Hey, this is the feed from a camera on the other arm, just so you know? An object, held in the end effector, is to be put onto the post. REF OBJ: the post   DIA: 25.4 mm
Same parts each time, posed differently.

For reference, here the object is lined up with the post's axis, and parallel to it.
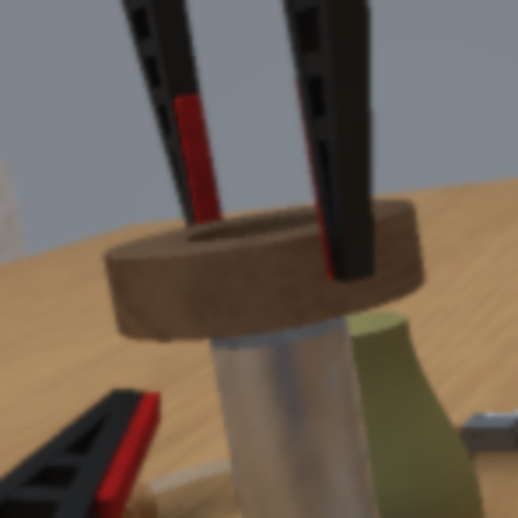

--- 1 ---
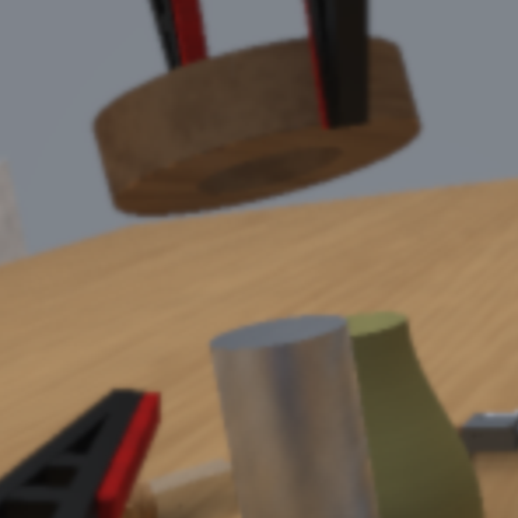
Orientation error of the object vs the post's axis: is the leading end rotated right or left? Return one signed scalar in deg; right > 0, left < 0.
5
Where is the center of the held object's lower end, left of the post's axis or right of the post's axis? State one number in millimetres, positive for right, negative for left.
3.4
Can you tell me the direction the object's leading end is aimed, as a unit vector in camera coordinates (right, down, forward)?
[0.26, 0.96, -0.05]

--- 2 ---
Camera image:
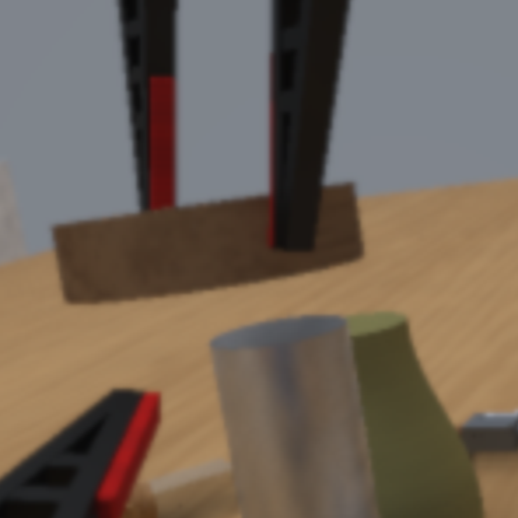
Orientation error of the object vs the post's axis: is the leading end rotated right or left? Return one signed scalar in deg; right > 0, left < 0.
-1
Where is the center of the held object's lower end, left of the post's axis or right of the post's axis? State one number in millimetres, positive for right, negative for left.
-9.3
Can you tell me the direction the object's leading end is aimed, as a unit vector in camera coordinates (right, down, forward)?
[0.14, 0.98, 0.13]

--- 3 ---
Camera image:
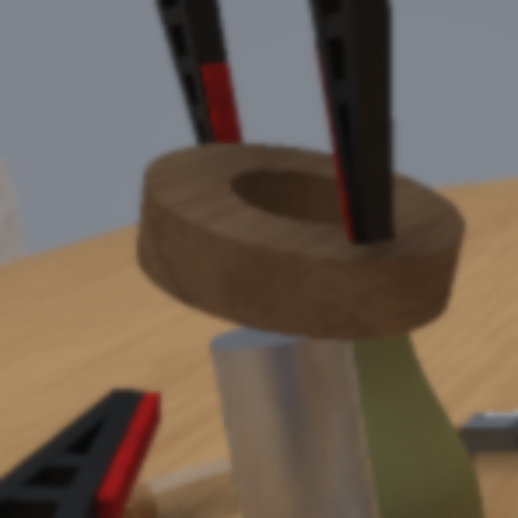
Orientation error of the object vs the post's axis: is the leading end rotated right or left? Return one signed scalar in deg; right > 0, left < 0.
-17
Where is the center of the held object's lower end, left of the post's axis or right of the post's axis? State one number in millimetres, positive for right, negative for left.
4.8
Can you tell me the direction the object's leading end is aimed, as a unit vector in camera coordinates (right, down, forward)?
[-0.18, 0.90, 0.40]

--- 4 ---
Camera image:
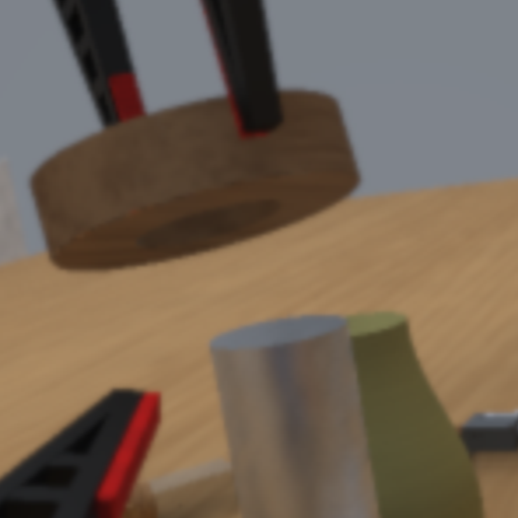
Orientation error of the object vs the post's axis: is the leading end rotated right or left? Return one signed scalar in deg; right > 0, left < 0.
6
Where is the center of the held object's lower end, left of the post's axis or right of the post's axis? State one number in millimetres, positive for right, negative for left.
-8.7
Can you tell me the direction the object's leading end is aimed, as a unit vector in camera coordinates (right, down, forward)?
[0.28, 0.96, -0.06]

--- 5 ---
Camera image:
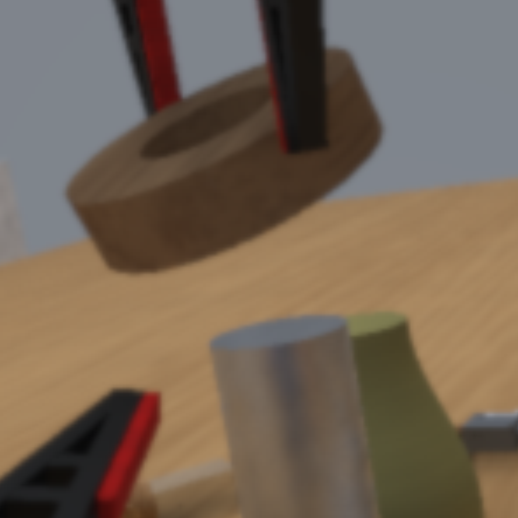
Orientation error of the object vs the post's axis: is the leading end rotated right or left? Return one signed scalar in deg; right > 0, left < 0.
17
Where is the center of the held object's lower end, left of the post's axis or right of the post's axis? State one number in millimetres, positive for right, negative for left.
-1.9
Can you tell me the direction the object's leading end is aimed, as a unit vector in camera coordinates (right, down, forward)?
[0.40, 0.82, 0.42]

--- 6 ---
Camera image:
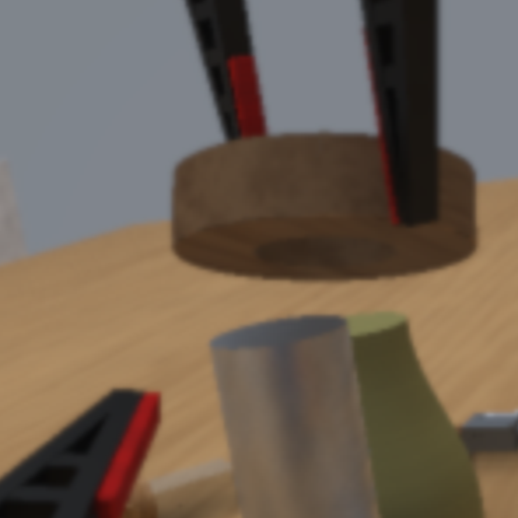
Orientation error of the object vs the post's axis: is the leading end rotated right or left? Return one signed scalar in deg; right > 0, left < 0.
-9
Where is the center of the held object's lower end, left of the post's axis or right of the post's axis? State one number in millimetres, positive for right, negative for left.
10.9
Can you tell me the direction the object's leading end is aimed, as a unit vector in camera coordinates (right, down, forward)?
[0.02, 0.99, -0.16]

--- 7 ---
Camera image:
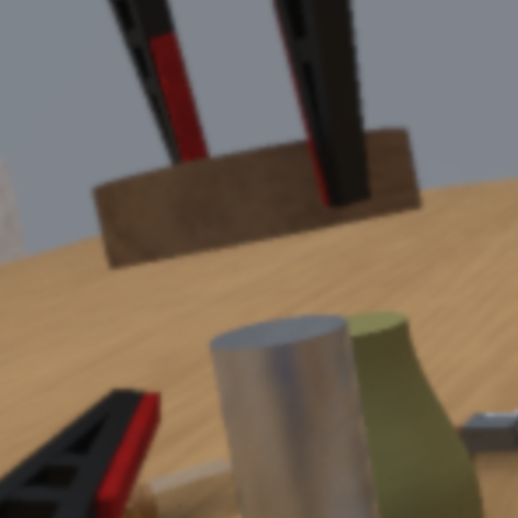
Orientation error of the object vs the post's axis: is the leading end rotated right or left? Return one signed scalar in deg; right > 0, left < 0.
2
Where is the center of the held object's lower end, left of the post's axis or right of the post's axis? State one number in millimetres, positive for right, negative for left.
1.0
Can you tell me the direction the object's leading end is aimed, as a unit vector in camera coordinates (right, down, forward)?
[0.19, 0.98, 0.10]
